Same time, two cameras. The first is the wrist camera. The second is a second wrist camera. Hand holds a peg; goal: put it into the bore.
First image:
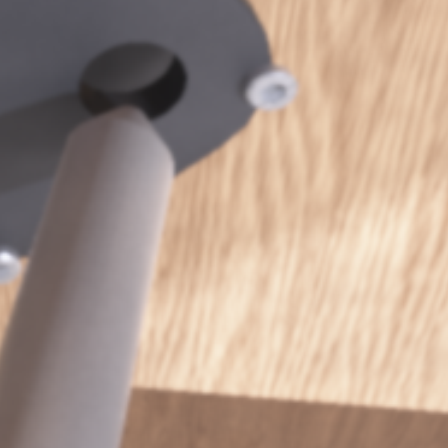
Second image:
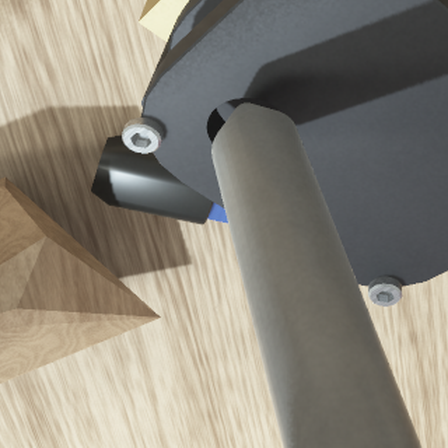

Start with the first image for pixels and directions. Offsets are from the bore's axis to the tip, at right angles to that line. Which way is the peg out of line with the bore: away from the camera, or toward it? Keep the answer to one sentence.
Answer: It is out of line away from the camera.

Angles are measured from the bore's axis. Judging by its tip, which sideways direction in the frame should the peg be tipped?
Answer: Left

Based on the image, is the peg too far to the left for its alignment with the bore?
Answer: Yes

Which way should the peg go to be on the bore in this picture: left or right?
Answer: right
